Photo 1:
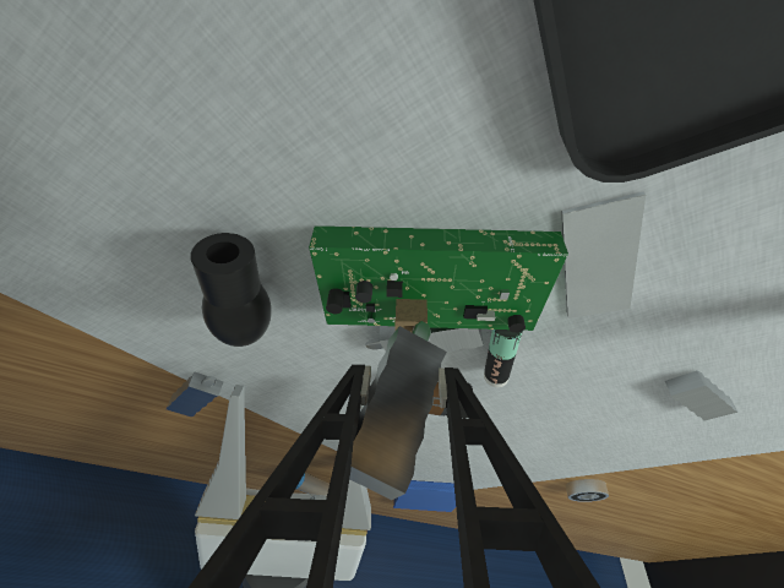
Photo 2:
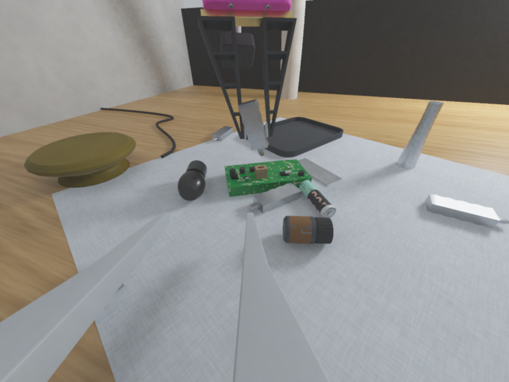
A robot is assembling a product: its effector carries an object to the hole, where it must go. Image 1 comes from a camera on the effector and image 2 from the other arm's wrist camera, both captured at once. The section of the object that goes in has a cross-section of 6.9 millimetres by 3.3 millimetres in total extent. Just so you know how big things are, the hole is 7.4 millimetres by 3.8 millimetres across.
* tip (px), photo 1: [424, 323]
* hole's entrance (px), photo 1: [410, 328]
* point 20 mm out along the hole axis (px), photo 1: [410, 370]
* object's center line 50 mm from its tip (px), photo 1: [382, 445]
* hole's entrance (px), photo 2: [261, 167]
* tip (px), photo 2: [262, 155]
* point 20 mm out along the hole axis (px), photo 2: [261, 151]
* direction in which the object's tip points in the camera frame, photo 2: [0.27, 0.80, 0.54]
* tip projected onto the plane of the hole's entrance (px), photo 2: [262, 161]
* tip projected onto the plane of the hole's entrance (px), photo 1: [424, 308]

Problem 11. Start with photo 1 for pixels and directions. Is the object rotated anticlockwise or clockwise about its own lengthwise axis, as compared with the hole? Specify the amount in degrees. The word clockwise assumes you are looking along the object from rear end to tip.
Can't tell exactly from this view: probably between 38 degrees clockwise and 7 degrees clockwise. I'd look again from closer, or from another side.

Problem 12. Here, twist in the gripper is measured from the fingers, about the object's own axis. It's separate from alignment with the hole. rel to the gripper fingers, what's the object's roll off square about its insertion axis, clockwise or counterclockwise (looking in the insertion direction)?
clockwise

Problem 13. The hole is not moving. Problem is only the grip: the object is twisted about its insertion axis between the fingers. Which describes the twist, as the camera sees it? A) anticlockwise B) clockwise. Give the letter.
B

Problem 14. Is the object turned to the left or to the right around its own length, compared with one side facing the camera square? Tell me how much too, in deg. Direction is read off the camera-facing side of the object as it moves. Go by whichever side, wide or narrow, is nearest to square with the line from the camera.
Unclear from this view: probably between 4 degrees left and 27 degrees right. I'd look again from closer, or from another side.

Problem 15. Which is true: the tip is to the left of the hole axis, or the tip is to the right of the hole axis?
right

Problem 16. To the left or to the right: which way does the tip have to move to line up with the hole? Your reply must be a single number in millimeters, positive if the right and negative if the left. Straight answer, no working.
-5.4

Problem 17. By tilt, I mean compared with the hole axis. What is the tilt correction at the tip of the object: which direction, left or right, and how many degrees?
Left, 15°

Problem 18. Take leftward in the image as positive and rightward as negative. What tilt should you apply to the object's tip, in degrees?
15°

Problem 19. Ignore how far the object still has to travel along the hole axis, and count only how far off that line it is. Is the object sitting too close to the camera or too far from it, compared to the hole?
Too close

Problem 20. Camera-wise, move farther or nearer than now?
Farther

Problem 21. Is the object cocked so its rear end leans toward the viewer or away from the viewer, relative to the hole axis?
toward

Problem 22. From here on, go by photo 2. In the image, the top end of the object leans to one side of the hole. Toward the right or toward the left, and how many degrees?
Toward the left, 16°

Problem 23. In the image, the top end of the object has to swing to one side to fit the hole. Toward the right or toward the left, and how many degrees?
Toward the right, 16°
